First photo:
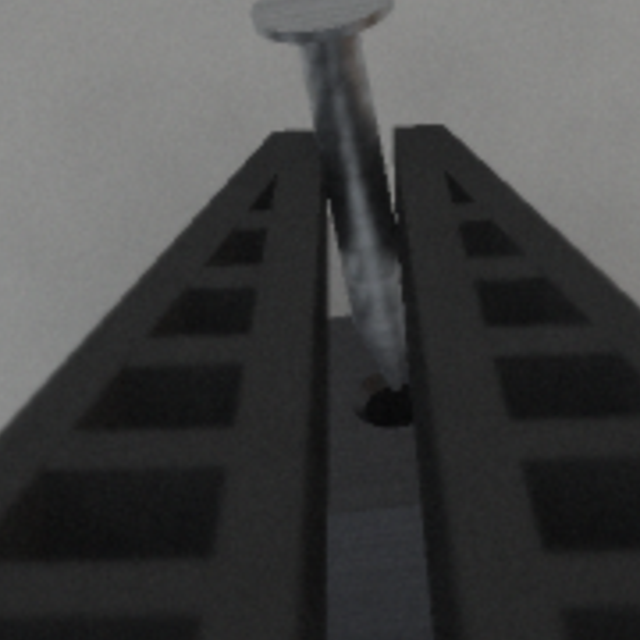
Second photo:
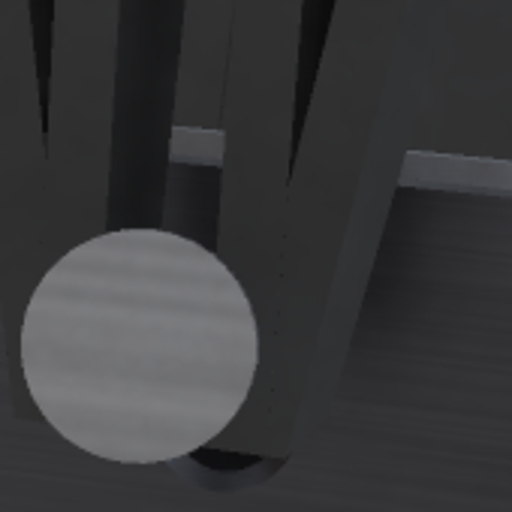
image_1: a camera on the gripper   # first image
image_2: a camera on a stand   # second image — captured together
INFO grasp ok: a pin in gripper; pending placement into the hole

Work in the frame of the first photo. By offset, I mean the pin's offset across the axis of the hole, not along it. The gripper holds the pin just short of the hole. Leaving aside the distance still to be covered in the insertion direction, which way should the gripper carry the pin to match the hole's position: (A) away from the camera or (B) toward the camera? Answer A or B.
A

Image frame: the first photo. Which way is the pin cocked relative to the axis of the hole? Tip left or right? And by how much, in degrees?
0.9° right
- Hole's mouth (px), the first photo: (397, 396)
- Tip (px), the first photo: (396, 388)
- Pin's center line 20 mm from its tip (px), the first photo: (360, 200)
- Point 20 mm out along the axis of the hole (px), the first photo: (367, 221)
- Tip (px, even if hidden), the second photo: (219, 305)
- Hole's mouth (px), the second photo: (225, 418)
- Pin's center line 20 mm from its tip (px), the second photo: (181, 324)
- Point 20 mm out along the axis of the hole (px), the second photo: (182, 446)
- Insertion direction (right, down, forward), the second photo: [0.31, -0.09, 0.95]
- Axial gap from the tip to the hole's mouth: 6.5 mm
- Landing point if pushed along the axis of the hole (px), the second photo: (232, 300)
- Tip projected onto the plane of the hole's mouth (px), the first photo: (406, 445)
